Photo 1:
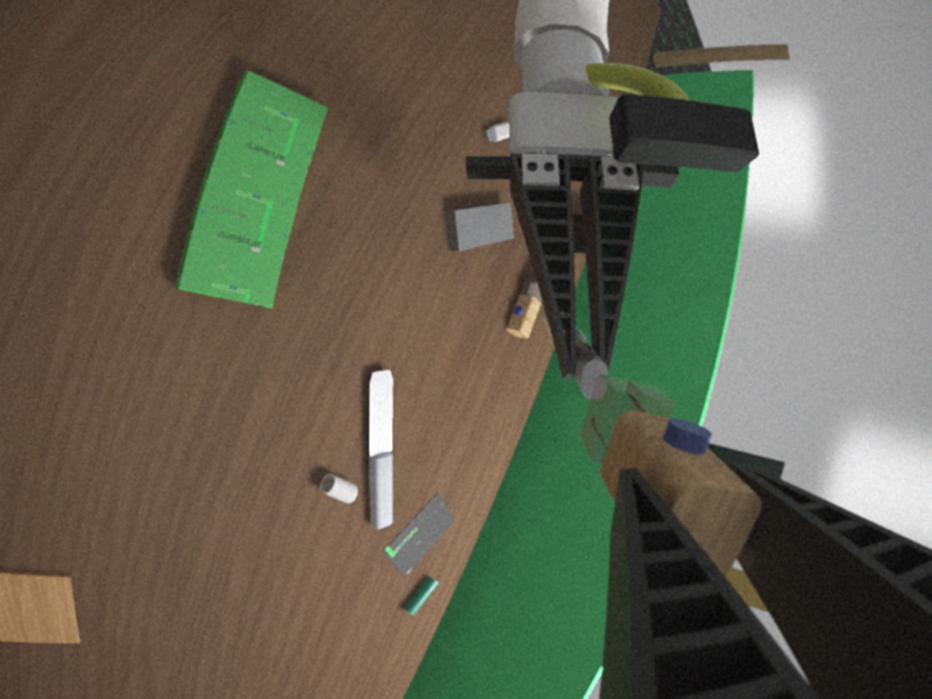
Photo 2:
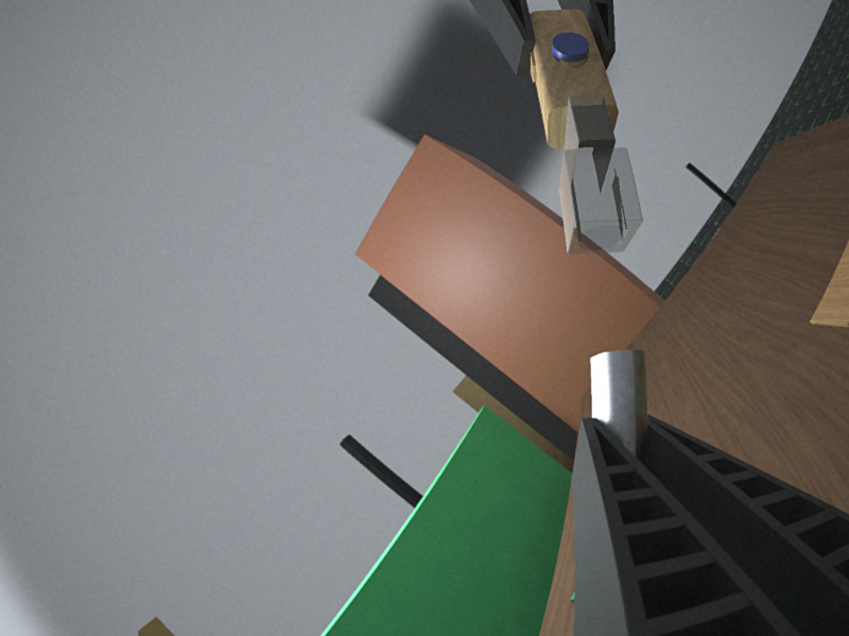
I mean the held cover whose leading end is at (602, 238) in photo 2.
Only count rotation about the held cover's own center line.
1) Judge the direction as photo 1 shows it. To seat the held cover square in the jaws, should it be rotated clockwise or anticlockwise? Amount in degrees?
anticlockwise, 12°
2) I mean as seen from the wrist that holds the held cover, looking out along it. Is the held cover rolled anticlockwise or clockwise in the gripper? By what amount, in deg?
clockwise, 12°
